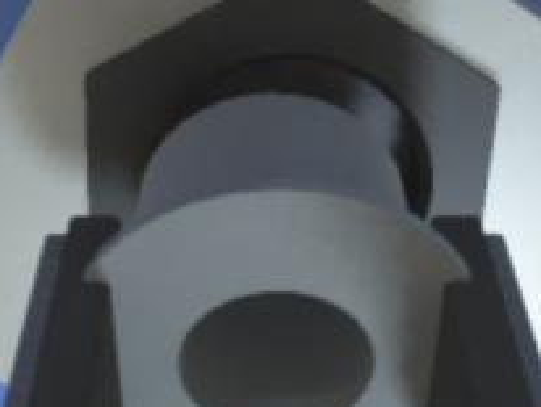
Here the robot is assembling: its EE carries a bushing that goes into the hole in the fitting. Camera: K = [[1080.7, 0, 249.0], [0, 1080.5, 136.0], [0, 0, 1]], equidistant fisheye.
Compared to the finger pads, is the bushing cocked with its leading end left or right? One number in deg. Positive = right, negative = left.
0

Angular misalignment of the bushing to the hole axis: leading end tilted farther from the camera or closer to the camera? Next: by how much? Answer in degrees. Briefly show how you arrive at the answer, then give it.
Leading end at (271, 208)
20 mm back along its center line: (274, 309)
If it were straight, that would be at (278, 289)
The difference has a component of 20.3 px farther from the camera
At about 7.42 px/mm, that's 20.3 / 7.42 = 2.7 mm
Its tail end leans asin(2.7 / 20) = 8° that way, so its leading end points closer to the camera
Final answer: 8° closer

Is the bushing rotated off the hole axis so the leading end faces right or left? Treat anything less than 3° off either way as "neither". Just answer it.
neither

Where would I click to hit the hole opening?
(289, 191)

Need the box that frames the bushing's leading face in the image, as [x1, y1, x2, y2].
[140, 94, 402, 308]

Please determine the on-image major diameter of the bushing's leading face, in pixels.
262

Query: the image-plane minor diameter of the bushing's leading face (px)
213

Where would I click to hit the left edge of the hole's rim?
(156, 204)

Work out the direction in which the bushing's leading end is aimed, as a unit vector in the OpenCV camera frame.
[0.00, -0.52, 0.85]

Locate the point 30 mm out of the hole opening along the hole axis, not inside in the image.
(304, 312)

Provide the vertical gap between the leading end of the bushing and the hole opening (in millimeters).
4.6

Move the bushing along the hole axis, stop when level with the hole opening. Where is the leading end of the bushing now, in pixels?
(270, 193)

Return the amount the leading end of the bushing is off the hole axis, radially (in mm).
2.6
